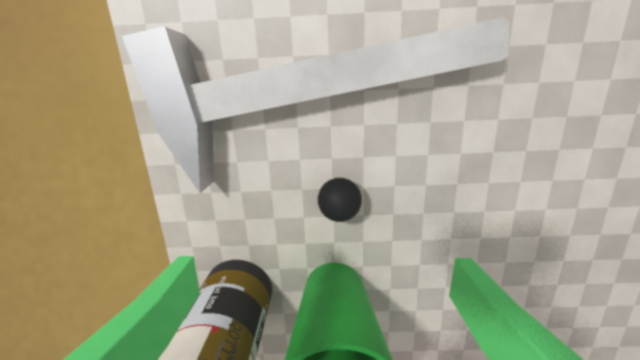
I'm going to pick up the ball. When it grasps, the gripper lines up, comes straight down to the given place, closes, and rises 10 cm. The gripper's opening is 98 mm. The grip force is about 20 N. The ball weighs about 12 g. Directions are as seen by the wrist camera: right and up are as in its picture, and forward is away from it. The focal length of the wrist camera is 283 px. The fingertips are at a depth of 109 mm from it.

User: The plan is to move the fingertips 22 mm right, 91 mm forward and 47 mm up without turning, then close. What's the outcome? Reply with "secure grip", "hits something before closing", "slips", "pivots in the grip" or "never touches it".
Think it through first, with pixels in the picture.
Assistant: Open fingertips: (283, 165) and (423, 166)
Their height above the table: 21 mm
Way in: clear.
Between the pads: nothing. They close 3 mm to the side of it.
Answer: never touches it
